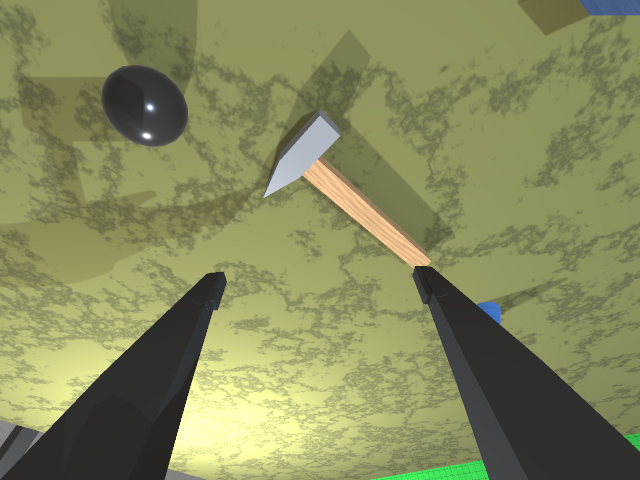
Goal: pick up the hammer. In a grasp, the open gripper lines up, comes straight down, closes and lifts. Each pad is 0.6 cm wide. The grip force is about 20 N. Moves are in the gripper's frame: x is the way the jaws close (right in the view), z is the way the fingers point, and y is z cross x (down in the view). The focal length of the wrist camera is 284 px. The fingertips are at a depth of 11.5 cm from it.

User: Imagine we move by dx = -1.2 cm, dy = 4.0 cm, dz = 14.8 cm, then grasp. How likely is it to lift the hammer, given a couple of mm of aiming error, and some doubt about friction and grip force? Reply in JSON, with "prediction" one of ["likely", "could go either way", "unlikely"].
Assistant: {"prediction": "unlikely"}

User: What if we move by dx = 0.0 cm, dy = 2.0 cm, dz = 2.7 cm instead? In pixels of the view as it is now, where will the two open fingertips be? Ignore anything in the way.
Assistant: (246, 266) and (392, 262)

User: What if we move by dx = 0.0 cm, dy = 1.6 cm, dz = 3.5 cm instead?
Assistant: (247, 249) and (389, 245)

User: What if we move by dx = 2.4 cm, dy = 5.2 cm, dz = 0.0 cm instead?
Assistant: (294, 345) and (440, 340)

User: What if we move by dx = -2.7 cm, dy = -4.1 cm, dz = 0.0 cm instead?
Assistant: (110, 185) and (351, 179)

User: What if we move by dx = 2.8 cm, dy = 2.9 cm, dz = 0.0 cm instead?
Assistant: (300, 318) and (461, 313)

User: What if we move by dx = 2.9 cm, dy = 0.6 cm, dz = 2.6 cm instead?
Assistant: (299, 244) and (454, 240)

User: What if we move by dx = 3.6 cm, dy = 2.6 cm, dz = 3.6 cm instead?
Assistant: (315, 260) and (450, 256)

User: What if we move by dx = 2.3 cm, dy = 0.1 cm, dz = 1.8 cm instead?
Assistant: (286, 247) and (451, 242)
